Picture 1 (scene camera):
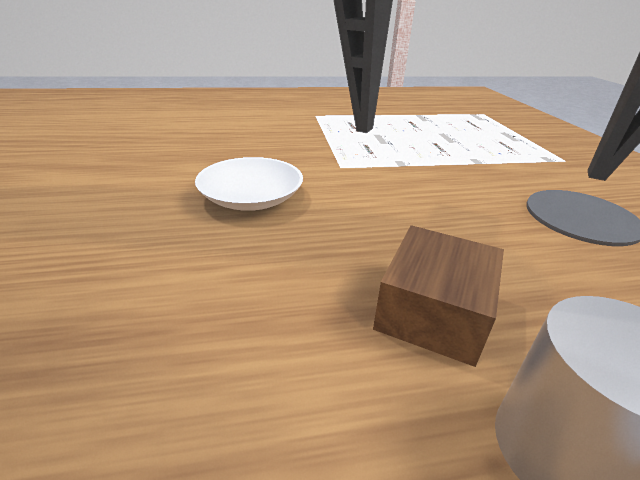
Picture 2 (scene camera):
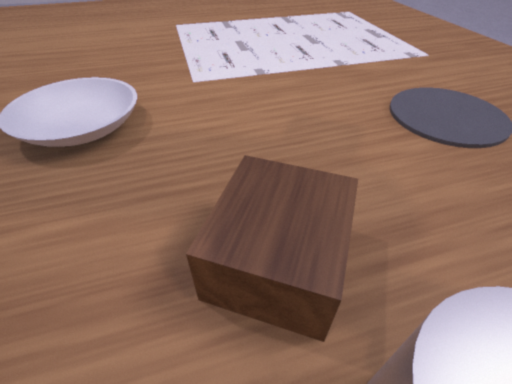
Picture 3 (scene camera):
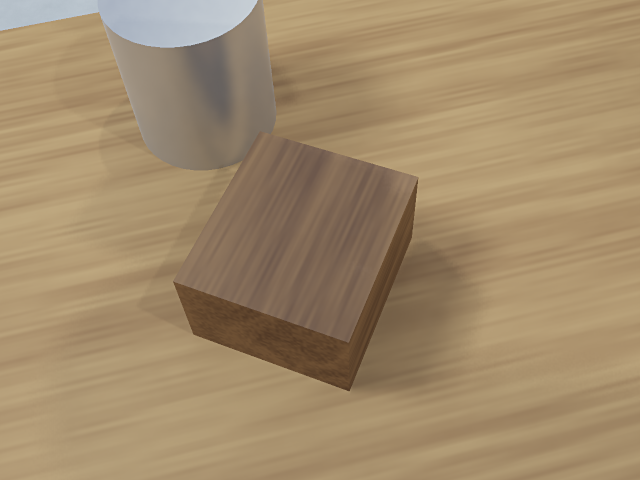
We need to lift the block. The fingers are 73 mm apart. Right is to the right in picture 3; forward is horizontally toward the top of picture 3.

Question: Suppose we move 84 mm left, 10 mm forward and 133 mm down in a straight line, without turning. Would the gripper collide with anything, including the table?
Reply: Yes
